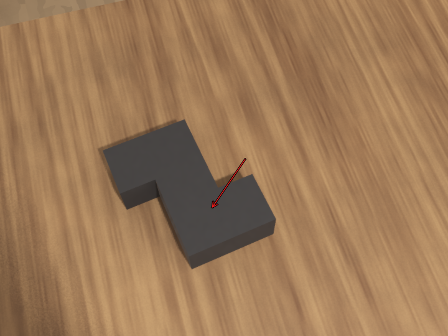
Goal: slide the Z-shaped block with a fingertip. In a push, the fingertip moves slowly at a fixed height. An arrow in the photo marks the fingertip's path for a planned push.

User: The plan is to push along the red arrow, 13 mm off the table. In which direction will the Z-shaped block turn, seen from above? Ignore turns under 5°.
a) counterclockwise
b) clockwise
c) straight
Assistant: b
